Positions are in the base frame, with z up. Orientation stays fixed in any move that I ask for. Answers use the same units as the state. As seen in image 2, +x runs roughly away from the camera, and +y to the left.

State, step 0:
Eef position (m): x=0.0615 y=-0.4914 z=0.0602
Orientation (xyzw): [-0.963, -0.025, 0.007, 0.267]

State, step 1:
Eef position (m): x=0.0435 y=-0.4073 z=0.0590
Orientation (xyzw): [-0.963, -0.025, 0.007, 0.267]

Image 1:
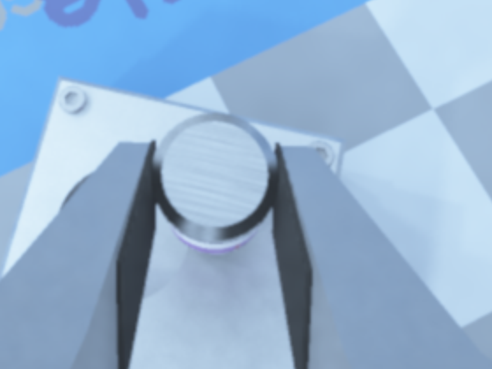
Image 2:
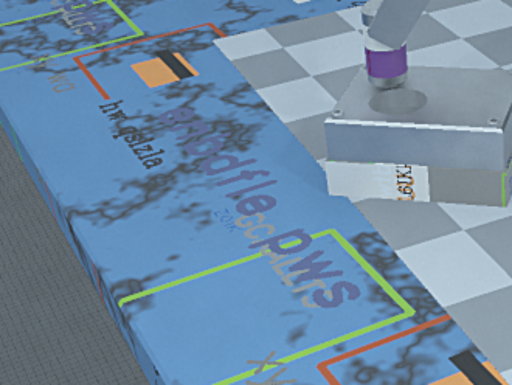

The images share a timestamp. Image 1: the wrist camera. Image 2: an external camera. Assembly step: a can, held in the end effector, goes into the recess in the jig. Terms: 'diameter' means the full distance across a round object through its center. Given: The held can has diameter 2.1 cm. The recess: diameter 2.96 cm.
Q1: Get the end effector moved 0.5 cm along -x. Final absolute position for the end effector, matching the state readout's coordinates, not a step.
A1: x=0.0385 y=-0.4073 z=0.0590
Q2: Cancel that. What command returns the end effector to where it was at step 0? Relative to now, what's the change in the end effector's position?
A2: x=0.0180 y=-0.0841 z=0.0012
